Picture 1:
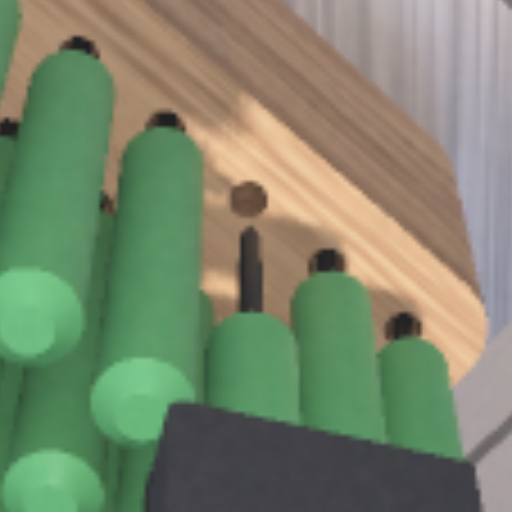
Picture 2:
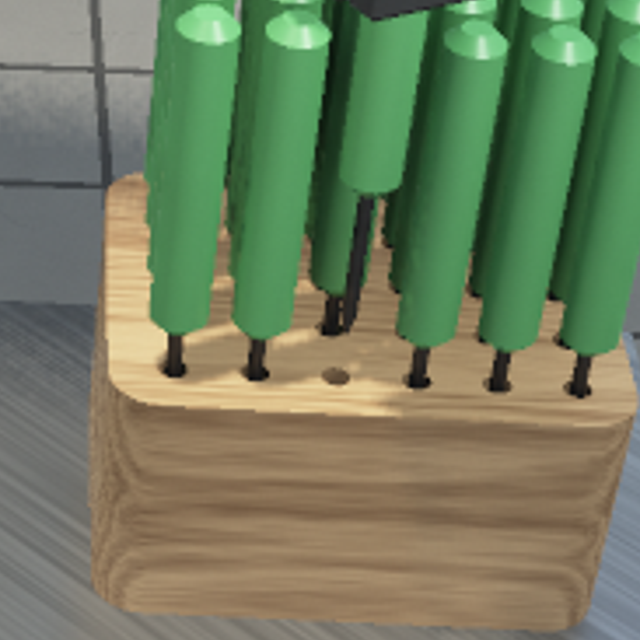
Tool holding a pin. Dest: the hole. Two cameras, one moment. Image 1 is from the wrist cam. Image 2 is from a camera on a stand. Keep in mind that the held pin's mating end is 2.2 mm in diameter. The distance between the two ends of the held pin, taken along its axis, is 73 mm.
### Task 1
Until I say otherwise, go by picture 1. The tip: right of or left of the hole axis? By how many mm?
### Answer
right, 0.2 mm
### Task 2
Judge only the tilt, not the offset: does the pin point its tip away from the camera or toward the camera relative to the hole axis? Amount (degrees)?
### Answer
0.0°
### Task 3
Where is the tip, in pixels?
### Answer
(250, 225)
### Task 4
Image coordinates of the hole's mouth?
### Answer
(248, 199)
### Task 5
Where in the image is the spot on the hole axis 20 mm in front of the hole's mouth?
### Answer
(248, 289)
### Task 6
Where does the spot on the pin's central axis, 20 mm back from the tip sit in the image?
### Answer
(250, 321)
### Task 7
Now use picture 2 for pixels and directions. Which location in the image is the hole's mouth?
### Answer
(335, 376)
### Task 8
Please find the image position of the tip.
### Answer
(345, 334)
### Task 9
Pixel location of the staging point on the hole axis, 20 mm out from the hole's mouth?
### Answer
(353, 258)
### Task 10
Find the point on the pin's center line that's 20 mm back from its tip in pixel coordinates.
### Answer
(364, 212)
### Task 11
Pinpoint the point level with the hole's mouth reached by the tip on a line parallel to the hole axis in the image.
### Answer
(339, 380)
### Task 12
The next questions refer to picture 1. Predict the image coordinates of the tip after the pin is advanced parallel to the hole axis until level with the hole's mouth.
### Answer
(249, 192)
